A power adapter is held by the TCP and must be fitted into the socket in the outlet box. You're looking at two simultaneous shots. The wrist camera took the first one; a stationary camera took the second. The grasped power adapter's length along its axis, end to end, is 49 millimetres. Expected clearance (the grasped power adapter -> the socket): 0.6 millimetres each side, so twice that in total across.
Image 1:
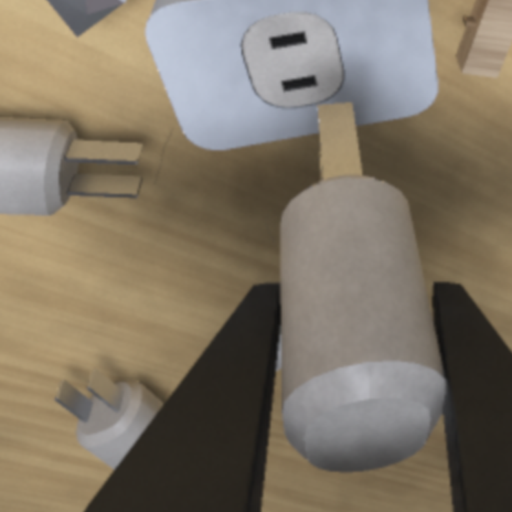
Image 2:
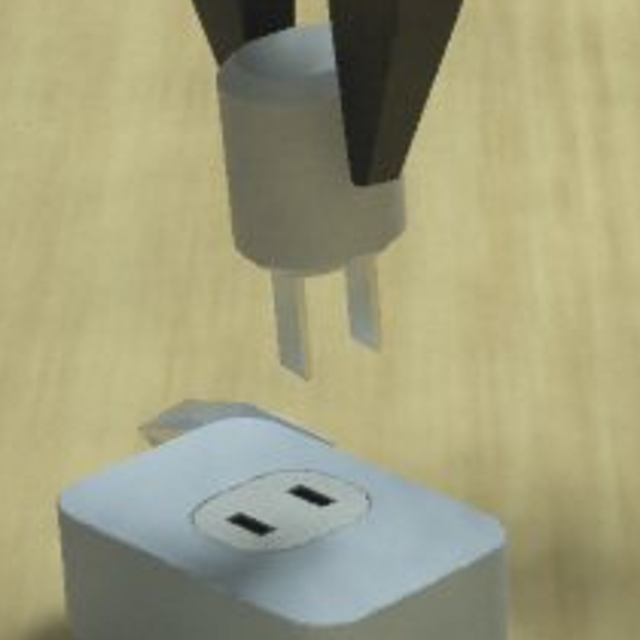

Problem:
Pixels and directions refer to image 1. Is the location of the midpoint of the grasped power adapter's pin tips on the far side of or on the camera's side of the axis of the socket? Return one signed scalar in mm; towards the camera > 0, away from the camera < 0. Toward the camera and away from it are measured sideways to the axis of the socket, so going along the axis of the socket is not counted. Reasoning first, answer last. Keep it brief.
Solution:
Image 1: tip at [335, 129], socket at [293, 62]
Image 2: tip at [332, 358], socket at [281, 510]
Let g be the gap along the axis, d the offset away from image 1's camera, and s the offset to the right in image 1
s ≈ 8.1 mm
In image 1 it looks 12.4 mm out along the axis: 0.61 g + 0.79 d - 0.04 s = 12.4
In image 2 it looks 22.1 mm out along the axis: 0.89 g - 0.25 d - 0.39 s = 22.1
Solving: g = 27.0 mm, d = -4.8 mm
So: 4.8

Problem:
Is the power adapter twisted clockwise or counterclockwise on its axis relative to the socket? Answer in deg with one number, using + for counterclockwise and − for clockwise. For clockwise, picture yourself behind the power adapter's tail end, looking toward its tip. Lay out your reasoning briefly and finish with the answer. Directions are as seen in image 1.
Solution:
Across its tip, its midline runs from [318, 130] to [351, 127]
Matched to the socket, that would run from [318, 132] to [351, 125]
So it's rolled about 9° clockwise
So: -9

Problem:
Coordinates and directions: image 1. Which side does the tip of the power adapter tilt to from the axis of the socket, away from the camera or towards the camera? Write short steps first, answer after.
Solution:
If it were straight, the power adapter would be seen about 44° from end-on
It's seen about 48° from end-on
Its tail end leans 48 - 44 = 4° away from the camera, so its tip points towards the camera
So: towards

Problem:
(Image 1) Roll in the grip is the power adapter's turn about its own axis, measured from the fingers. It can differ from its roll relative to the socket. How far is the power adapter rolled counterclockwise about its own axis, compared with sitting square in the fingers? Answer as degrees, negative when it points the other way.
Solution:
-1

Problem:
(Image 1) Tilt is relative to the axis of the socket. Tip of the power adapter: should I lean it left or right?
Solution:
Right.

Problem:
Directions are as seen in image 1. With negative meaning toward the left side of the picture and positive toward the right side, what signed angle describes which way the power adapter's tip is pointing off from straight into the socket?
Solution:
-2°
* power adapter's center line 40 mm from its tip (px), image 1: [359, 358]
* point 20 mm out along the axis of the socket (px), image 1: [292, 124]
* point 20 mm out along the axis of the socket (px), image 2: [275, 391]
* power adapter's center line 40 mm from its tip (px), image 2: [310, 109]
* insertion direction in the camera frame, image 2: [-0.04, 0.85, 0.52]
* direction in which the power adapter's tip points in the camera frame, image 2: [-0.01, 0.81, 0.58]
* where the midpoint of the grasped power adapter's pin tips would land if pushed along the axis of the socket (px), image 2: [338, 520]
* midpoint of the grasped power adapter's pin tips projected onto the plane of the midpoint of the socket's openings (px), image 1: [329, 43]

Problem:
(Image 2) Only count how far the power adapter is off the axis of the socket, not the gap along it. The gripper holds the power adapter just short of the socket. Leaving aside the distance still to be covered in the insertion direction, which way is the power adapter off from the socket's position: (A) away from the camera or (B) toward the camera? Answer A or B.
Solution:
B

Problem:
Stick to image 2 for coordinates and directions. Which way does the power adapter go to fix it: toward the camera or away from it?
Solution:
Away from the camera, 4.1 mm.
